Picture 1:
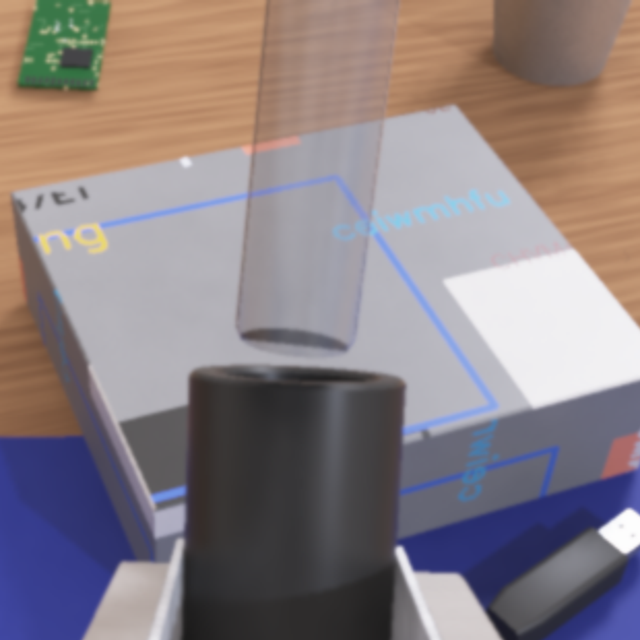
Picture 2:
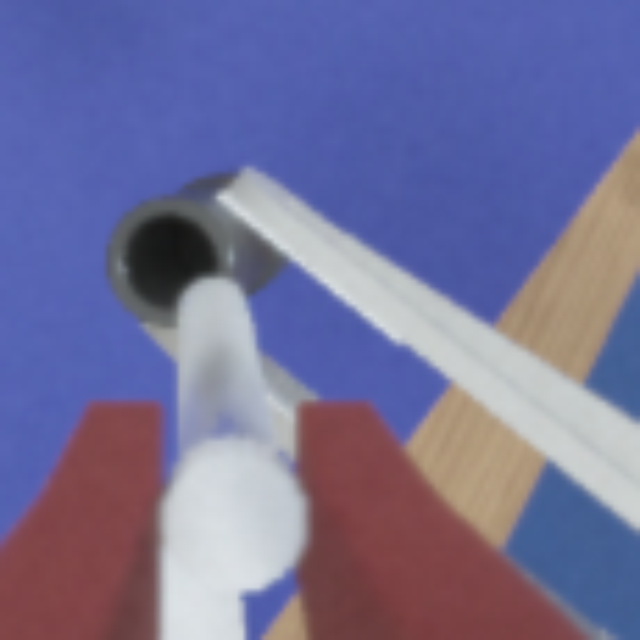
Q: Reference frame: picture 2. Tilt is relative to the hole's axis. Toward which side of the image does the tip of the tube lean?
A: Left
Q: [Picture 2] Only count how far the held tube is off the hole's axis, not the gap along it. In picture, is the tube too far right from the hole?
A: Yes
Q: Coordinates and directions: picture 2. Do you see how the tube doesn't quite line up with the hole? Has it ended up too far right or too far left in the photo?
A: It's ended up too far right.
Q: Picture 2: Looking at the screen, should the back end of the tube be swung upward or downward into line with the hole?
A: upward
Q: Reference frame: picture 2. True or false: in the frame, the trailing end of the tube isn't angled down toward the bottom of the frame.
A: False
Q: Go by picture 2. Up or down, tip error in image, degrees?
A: Up 3.9°
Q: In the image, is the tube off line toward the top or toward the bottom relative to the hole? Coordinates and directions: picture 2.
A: Toward the bottom
